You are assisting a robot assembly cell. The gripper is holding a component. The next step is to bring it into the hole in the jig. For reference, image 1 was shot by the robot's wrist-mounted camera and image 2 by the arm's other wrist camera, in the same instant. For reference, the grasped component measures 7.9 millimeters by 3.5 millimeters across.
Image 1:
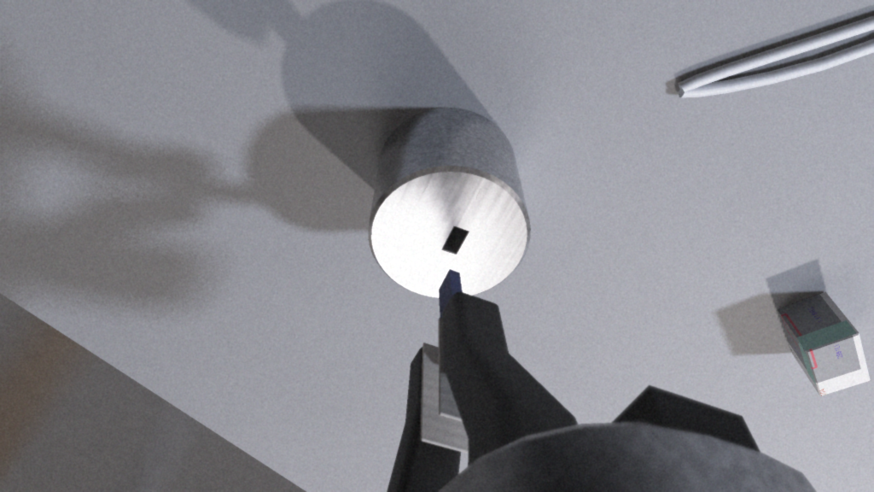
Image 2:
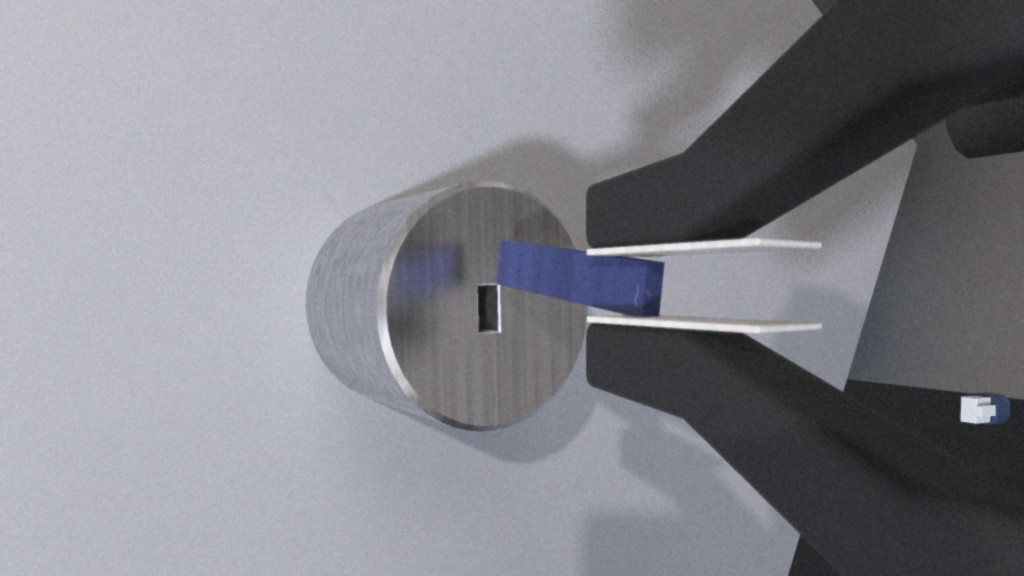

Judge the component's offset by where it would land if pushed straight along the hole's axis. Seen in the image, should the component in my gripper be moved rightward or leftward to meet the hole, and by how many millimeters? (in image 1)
Rightward, 2.3 mm
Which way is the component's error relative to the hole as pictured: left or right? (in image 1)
Left
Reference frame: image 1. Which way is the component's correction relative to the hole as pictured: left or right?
Right
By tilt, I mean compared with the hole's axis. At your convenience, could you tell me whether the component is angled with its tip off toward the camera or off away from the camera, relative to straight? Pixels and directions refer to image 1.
Away
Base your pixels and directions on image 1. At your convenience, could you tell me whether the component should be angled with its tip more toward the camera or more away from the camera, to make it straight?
Toward
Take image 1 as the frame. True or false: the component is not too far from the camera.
False
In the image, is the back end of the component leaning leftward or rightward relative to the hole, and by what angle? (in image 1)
Rightward, 2.2°
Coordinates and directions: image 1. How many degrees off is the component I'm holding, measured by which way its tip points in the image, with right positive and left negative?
-2.2°
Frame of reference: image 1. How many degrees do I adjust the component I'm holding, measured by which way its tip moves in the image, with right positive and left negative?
2.2°
